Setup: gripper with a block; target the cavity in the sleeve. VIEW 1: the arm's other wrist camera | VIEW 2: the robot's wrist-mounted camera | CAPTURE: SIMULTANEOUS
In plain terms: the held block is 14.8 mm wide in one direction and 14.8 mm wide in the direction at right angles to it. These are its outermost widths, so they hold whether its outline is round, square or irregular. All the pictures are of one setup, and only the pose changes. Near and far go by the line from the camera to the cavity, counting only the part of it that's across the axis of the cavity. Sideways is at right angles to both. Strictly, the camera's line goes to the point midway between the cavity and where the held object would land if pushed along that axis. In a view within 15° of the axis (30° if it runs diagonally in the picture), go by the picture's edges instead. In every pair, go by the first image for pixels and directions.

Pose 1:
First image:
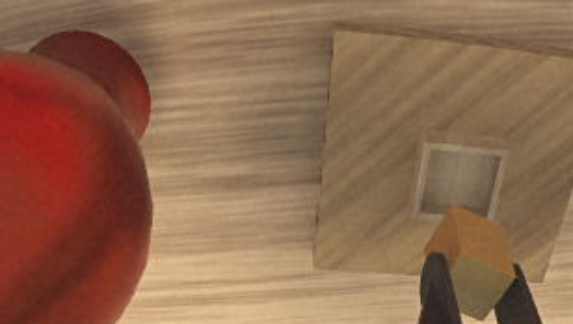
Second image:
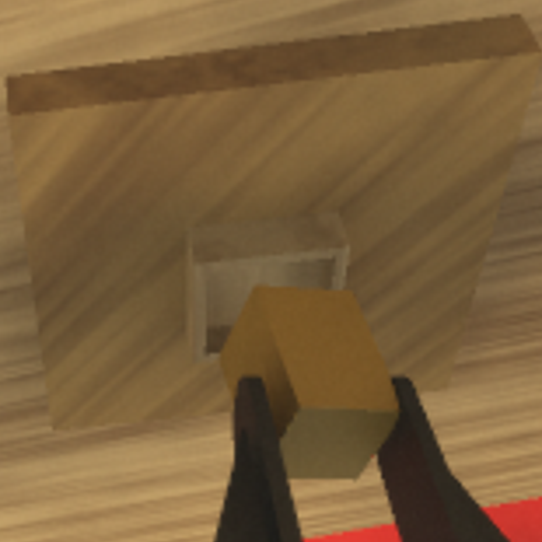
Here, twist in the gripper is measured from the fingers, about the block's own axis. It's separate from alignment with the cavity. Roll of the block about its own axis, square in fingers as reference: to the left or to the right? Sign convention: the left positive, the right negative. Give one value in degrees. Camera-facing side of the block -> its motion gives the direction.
-12
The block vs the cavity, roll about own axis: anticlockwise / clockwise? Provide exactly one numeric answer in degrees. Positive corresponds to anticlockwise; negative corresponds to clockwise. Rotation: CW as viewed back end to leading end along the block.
-18
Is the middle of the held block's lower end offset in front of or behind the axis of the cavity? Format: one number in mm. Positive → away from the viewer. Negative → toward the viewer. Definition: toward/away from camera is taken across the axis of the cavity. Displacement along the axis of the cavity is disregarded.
7.9
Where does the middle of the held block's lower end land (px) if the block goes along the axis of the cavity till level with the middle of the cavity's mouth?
x=455, y=213
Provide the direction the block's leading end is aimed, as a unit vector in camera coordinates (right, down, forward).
[0.10, -0.58, 0.81]

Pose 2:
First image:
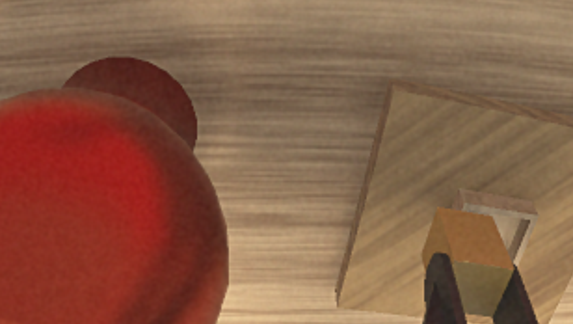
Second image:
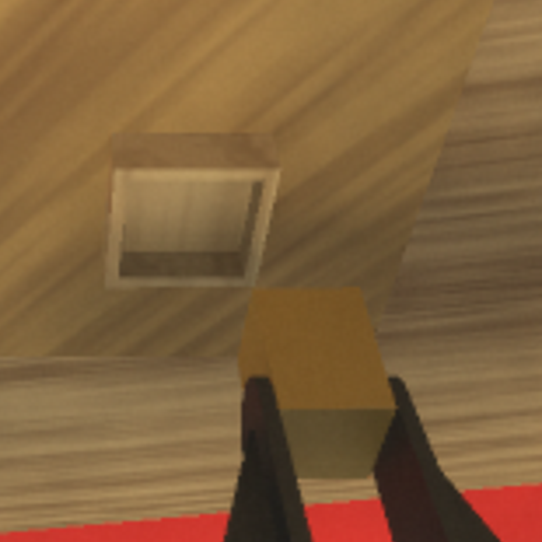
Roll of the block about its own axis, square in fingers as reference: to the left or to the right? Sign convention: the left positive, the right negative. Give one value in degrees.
0
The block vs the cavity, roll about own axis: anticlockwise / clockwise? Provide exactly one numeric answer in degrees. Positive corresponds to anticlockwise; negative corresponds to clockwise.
0
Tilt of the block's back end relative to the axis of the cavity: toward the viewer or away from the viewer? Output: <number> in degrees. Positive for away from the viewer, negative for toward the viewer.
1
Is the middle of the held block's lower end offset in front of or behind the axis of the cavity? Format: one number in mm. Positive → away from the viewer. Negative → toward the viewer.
-15.2
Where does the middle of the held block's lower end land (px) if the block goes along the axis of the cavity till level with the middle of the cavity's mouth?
x=447, y=211
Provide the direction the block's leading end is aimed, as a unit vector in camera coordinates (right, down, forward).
[0.00, -0.60, 0.80]

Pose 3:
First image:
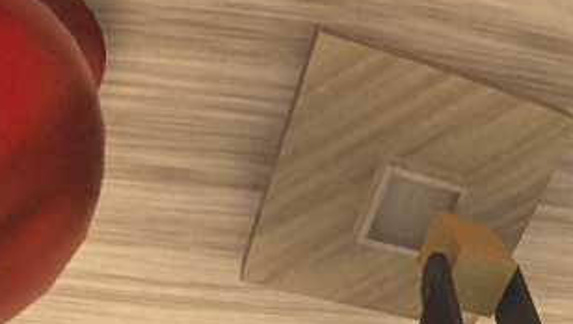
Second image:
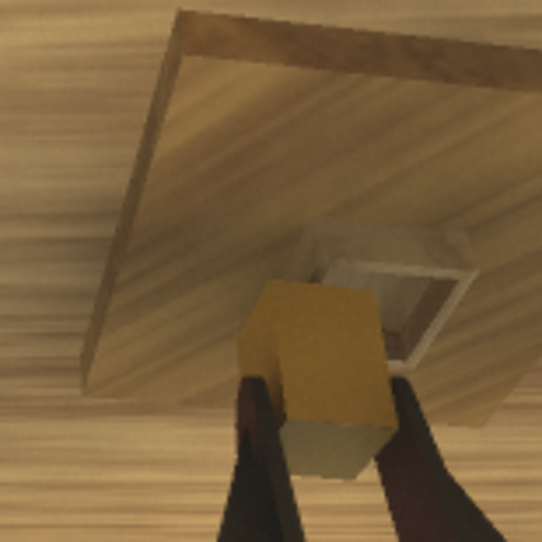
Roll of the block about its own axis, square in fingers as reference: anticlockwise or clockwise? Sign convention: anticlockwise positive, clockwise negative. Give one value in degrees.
-8
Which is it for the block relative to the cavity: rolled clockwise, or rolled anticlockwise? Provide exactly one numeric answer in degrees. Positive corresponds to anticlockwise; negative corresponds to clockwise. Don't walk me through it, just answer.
-1
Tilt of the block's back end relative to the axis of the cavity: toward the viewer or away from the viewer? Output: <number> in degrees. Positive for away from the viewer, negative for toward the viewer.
-3
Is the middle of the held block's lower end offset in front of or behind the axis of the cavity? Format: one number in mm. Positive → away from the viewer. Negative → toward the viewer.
9.7
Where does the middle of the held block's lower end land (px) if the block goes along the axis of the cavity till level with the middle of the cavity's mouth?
x=449, y=235
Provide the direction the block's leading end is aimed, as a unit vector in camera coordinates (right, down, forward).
[-0.06, -0.47, 0.88]

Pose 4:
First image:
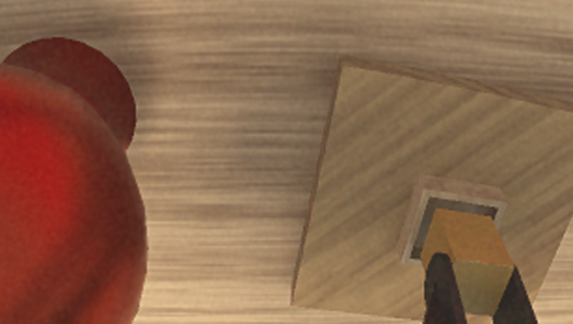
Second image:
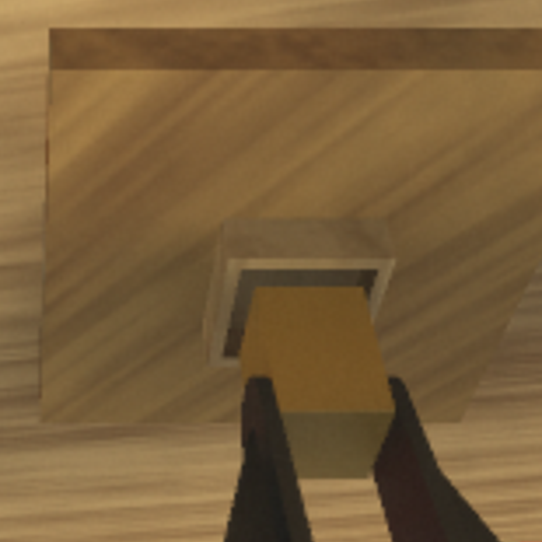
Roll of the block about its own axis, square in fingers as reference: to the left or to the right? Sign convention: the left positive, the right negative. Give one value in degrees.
0
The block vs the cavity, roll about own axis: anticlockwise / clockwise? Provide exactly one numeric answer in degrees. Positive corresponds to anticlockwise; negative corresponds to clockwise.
0
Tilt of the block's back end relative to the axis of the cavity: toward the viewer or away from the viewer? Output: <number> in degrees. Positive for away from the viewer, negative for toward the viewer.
0
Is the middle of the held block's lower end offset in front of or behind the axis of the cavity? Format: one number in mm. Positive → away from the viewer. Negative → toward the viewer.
0.0
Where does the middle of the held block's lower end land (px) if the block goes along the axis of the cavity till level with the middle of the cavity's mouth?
x=453, y=233
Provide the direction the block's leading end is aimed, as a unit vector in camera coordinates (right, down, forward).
[-0.02, -0.58, 0.82]

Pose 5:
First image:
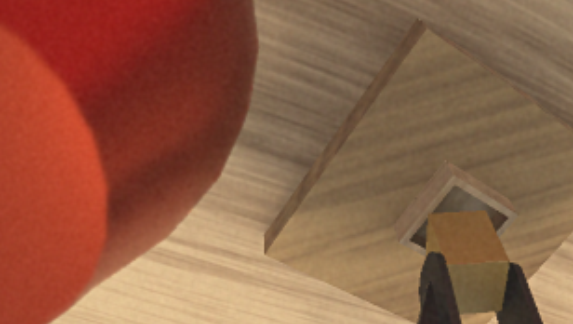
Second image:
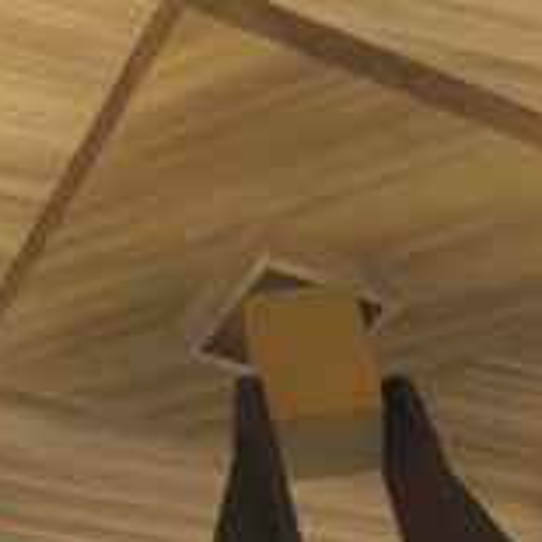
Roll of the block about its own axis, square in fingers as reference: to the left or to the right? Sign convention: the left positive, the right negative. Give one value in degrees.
13
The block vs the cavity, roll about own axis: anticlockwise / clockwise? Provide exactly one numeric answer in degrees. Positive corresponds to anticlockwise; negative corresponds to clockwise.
35
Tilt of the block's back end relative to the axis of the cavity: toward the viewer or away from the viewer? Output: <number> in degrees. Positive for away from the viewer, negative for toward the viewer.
-2
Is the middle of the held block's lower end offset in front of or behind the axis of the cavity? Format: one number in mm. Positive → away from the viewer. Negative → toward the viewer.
1.2
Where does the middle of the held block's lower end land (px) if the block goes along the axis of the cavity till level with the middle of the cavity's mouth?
x=454, y=235
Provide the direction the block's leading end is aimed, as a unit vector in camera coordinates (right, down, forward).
[-0.02, -0.58, 0.82]
